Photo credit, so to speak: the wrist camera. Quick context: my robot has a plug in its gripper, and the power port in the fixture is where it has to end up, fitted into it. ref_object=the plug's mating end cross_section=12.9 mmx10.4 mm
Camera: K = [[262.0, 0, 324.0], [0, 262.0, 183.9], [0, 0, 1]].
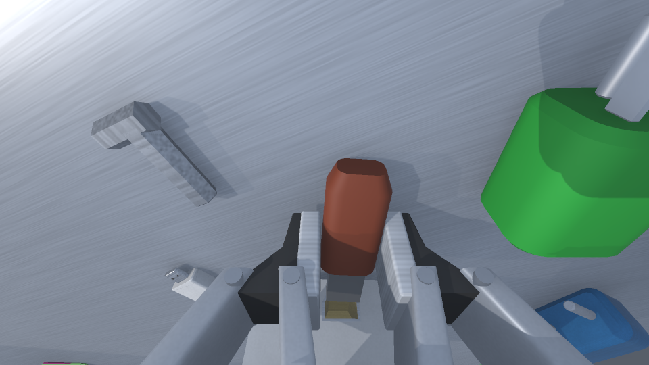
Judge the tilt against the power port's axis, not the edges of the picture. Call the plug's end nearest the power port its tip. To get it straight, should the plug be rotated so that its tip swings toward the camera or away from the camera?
Away from the camera

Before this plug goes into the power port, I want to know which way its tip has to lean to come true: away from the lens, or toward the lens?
Away from the lens

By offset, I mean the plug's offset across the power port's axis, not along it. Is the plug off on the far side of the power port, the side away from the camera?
Yes

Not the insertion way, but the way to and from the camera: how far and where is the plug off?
1.4 mm too far from the camera

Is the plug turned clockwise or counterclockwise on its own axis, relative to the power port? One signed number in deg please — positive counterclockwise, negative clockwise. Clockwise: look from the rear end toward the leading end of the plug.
0

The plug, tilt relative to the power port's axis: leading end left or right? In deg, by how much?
left, 1 degree
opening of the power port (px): x=340, y=305
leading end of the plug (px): x=341, y=290
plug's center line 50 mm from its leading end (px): x=358, y=183
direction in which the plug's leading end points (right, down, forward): [-0.07, 0.85, 0.52]
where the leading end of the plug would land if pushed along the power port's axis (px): x=340, y=302
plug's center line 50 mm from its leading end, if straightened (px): x=353, y=197
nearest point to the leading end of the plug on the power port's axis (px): x=342, y=293
